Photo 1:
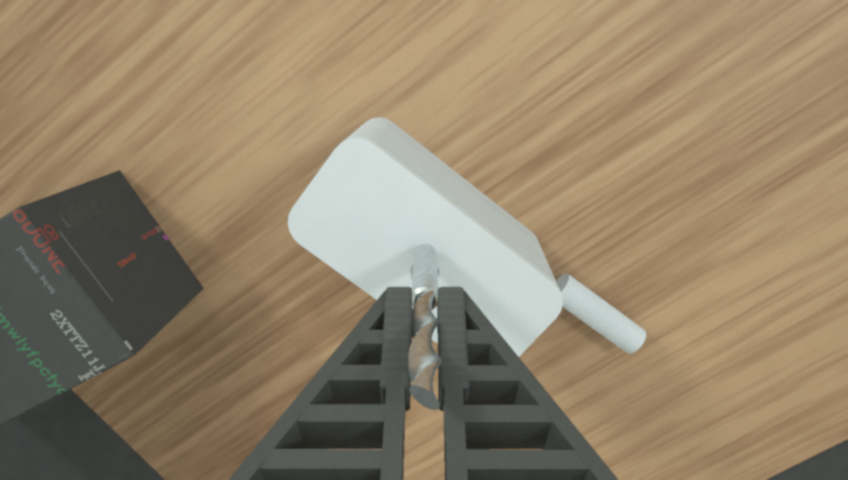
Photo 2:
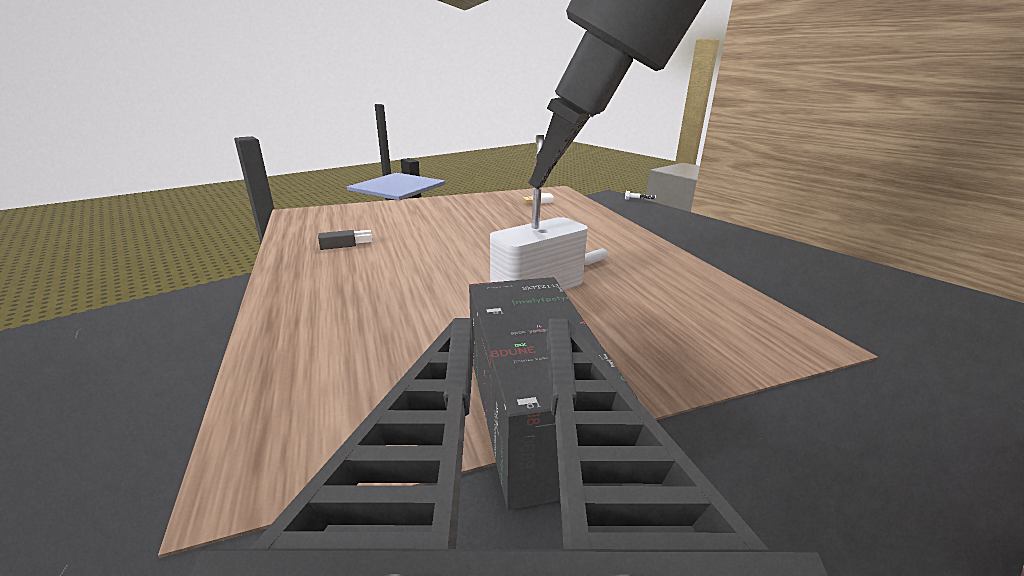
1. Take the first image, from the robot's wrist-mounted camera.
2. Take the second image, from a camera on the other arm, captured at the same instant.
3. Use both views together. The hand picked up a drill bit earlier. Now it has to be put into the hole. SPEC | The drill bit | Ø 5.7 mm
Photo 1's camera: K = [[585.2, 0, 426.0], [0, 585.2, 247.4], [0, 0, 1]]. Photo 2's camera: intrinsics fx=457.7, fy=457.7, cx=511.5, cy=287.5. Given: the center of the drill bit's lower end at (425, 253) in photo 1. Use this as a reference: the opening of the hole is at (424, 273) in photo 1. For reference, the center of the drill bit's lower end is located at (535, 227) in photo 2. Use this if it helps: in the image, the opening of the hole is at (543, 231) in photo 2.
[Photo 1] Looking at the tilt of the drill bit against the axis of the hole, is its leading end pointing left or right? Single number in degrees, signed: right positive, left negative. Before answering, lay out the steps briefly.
Leading end at (425, 253)
50 mm back along its center line: (424, 352)
If it were straight, that would be at (411, 351)
The difference has a component of 13.1 px right
At about 5.88 px/mm, that's 13.1 / 5.88 = 2.2 mm
Its rear end leans asin(2.2 / 50) = 3° that way, so its leading end points left
Final answer: -3

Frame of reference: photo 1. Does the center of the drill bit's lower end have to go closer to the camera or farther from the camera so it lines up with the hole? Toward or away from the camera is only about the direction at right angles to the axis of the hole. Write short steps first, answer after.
Photo 1: leading end at (425, 253), hole at (424, 273)
Photo 2: leading end at (535, 227), hole at (543, 231)
Let g be the gap along the axis, d the offset away from photo 1's camera, and s the offset to the right in photo 1
s ≈ -0.5 mm
In photo 1 it looks -4.9 mm out along the axis: 0.37 g + 0.93 d = -4.9
In photo 2 it looks 2.1 mm out along the axis: 0.94 g - 0.11 d + 0.32 s = 2.1
Solving: g = 1.7 mm, d = -5.9 mm
Final answer: farther

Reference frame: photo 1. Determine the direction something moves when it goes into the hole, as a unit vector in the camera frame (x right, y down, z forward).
[0.04, -0.32, 0.95]

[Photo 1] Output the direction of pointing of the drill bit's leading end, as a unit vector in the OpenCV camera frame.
[0.00, -0.33, 0.95]

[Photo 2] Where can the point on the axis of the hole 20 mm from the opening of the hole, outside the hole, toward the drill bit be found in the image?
(544, 203)

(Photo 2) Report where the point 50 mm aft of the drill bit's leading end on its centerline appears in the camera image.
(539, 156)

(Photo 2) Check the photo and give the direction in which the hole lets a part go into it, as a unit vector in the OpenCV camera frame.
[-0.01, 0.89, 0.45]

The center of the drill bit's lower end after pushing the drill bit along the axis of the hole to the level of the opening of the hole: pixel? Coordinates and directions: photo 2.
(535, 230)

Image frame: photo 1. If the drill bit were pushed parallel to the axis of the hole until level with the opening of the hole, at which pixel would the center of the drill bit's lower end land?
(425, 251)

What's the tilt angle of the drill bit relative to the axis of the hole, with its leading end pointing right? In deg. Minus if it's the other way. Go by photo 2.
-1

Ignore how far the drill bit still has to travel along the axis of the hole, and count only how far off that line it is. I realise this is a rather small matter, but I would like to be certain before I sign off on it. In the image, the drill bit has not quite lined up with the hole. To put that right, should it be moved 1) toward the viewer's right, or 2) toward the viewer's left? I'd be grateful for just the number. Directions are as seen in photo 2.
1

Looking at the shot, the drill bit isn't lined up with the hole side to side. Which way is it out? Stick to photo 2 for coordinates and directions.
Left

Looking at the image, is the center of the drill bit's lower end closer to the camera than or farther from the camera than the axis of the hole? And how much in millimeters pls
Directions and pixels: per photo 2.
farther, 1.5 mm

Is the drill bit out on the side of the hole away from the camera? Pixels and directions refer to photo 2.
Yes

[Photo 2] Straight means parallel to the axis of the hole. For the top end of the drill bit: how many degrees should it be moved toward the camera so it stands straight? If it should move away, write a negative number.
+2°

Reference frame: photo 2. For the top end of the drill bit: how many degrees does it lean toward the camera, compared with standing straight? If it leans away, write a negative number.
-2°
